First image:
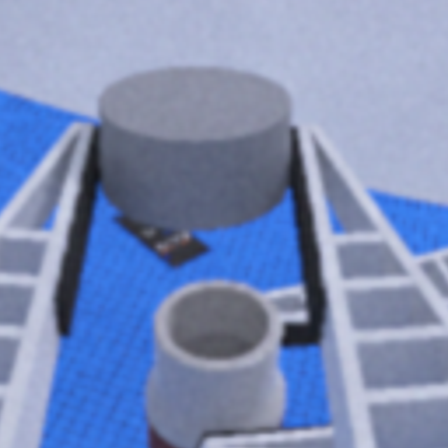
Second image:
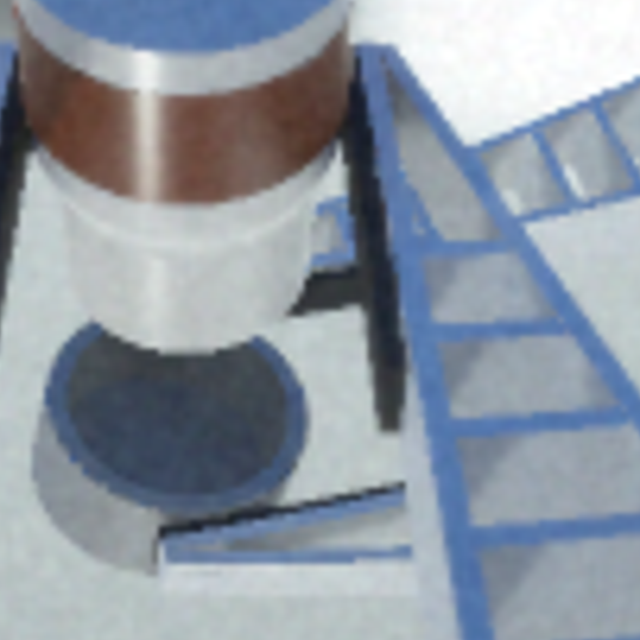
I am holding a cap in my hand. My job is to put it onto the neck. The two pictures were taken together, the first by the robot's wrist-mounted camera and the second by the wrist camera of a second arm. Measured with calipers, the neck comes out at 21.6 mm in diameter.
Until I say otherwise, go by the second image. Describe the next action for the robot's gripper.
Swing the cap's rear end 10 deg right and 2 deg away from the camera, pivoting on its leading end. Move the cap 0.9 mm right and 3.8 mm towards the camera. Then push it straight on.

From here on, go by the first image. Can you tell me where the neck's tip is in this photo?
(217,322)

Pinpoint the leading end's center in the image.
(194,185)

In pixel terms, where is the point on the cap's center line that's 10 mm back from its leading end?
(195,125)

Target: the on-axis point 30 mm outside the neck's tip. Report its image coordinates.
(220,190)

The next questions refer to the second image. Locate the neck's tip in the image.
(186,257)

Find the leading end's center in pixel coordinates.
(179,402)

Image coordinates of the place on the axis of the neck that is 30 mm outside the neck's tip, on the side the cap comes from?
(188,427)

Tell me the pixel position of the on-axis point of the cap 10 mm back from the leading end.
(163,451)

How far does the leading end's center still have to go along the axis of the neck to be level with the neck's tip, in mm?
30.9 mm

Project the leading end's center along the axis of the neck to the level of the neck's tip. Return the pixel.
(176,225)

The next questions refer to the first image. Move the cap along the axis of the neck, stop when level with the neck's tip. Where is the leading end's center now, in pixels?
(194,321)
